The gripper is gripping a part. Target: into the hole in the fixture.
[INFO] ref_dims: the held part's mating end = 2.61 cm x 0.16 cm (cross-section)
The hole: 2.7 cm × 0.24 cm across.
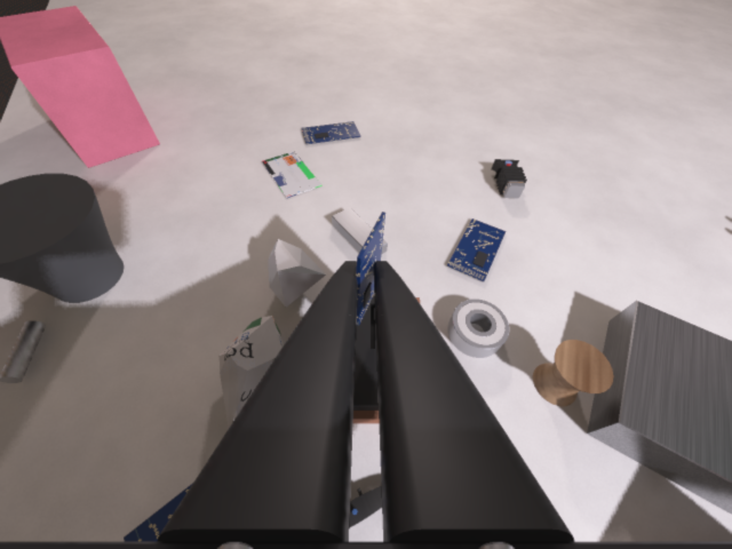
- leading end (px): (367, 304)
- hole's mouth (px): (372, 325)
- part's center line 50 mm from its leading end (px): (371, 237)
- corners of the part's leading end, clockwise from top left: (375, 284), (378, 285), (359, 325), (356, 324)
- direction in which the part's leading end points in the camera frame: [-0.03, 0.59, 0.81]
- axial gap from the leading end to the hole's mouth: 15 mm
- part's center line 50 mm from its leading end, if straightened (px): (371, 237)
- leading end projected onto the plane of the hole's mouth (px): (366, 317)
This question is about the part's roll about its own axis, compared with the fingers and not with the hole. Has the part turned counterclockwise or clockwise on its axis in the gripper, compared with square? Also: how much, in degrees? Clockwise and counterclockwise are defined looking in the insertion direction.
clockwise, 22 degrees
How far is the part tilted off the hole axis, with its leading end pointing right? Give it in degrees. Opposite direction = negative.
0
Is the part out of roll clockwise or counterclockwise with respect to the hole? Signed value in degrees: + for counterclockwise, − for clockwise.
-22
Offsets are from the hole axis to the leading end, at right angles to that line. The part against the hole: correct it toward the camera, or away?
toward the camera
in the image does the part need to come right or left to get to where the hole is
right
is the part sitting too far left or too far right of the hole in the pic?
too far left
